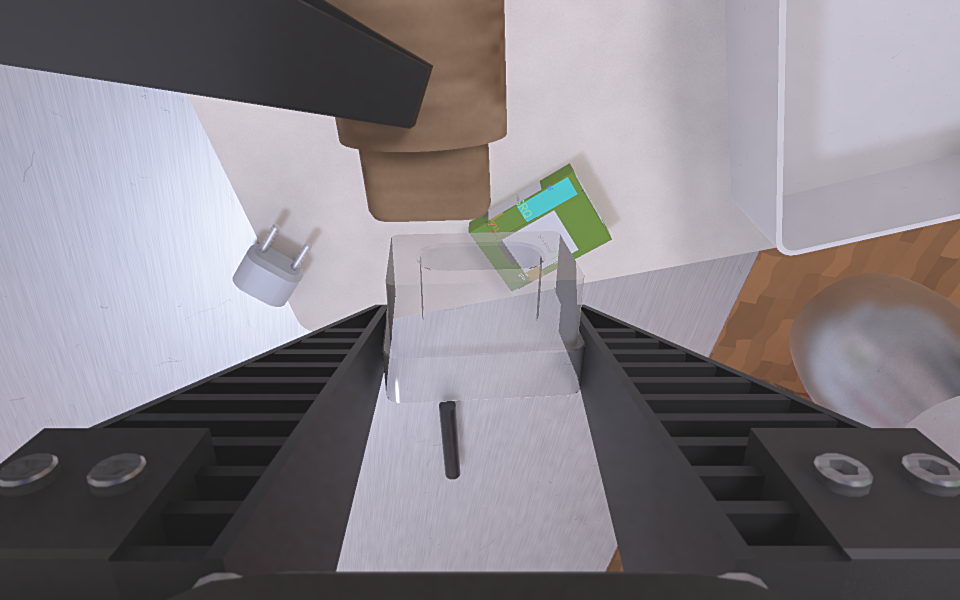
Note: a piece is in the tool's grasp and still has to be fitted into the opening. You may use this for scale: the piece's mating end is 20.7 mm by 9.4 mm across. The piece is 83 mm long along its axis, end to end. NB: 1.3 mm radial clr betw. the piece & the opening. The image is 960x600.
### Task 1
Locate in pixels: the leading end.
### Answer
(430, 209)
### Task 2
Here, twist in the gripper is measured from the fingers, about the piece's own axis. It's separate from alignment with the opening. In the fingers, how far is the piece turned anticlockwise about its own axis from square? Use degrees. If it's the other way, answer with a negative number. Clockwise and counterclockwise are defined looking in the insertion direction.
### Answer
5
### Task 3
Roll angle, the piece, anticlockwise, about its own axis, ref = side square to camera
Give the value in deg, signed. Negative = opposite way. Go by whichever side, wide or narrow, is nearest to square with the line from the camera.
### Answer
-9
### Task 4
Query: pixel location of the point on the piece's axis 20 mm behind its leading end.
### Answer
(418, 87)
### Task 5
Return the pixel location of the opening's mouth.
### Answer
(481, 255)
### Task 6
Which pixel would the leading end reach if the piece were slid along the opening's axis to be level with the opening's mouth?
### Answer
(432, 268)
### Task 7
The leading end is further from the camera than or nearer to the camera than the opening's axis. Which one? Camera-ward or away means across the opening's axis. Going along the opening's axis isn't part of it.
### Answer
Nearer
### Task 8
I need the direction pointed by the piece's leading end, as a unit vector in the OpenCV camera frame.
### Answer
[0.05, 0.84, 0.54]
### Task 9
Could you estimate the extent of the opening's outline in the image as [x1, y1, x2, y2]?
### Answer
[419, 242, 541, 269]
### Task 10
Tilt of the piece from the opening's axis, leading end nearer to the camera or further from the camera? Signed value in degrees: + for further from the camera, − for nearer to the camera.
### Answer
5
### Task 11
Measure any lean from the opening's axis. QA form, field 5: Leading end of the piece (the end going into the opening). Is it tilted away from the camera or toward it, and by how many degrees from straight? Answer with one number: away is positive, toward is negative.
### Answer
5°
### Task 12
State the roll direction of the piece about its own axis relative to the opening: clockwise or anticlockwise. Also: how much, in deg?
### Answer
7 degrees clockwise
